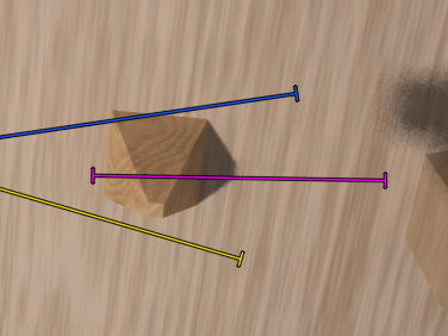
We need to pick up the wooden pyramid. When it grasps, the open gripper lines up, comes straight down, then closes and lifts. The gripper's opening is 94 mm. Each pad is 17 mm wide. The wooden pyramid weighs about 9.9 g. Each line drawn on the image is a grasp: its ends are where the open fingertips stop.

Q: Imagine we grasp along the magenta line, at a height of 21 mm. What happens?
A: It's held firmly, and lifts cleanly.
